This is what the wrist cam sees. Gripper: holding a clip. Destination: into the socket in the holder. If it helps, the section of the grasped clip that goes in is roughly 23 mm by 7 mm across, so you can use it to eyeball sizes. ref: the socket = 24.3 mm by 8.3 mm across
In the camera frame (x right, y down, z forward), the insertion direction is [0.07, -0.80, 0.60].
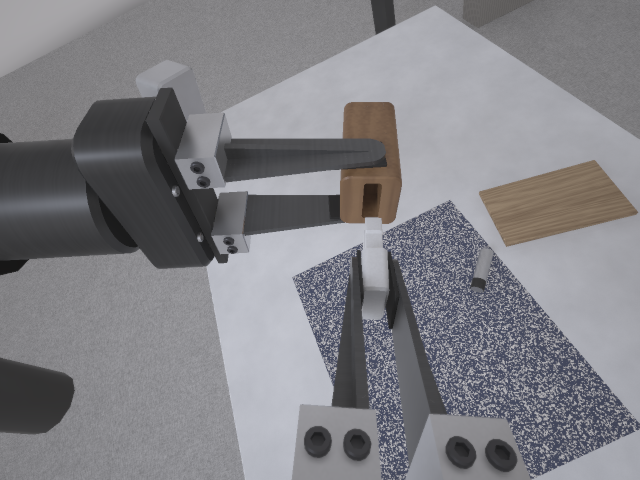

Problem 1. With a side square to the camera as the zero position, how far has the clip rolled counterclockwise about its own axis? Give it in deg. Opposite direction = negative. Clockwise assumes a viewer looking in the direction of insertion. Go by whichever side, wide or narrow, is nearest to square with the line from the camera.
-5

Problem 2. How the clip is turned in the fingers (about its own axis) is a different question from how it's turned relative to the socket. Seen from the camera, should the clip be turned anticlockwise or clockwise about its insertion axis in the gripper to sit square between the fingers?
Clockwise

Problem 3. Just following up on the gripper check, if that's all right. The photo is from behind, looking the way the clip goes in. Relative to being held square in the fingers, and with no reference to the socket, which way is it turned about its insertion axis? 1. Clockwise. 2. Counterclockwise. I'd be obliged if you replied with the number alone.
2

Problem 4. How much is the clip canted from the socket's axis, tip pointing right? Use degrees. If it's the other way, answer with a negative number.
0

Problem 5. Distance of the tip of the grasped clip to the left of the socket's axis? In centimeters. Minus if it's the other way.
0.0
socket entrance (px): (371, 201)
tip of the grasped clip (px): (371, 232)
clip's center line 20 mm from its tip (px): (372, 270)
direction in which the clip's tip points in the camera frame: [0.07, -0.80, 0.60]
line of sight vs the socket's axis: 47 deg
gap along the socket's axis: 1.9 cm
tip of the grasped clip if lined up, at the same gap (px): (372, 231)
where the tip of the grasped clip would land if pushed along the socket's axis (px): (371, 202)
